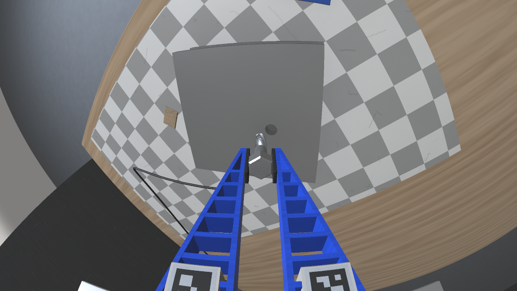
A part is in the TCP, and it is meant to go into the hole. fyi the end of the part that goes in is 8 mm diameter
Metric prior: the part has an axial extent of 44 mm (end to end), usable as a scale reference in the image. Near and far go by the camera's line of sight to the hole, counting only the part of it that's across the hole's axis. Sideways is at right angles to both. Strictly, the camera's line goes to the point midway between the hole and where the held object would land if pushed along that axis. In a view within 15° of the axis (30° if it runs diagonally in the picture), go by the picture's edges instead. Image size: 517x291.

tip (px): (260, 138)
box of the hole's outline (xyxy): [265, 124, 277, 135]
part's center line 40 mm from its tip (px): (260, 165)
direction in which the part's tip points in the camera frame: [0.00, -0.40, 0.92]
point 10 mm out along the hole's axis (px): (267, 136)
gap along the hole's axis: 7 mm
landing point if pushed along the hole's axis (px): (263, 133)

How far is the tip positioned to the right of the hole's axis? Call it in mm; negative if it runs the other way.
-4

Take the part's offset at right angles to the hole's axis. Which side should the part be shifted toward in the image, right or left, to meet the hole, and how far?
Right, 4 mm

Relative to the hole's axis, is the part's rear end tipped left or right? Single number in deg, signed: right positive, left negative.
10

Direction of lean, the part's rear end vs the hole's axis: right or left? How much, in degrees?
right, 10°

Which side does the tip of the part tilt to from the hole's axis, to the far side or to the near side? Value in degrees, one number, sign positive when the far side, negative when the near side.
13

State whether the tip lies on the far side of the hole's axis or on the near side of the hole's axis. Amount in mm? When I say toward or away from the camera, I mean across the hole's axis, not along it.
far side, 6 mm

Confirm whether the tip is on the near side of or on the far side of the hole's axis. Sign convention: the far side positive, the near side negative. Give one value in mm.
6
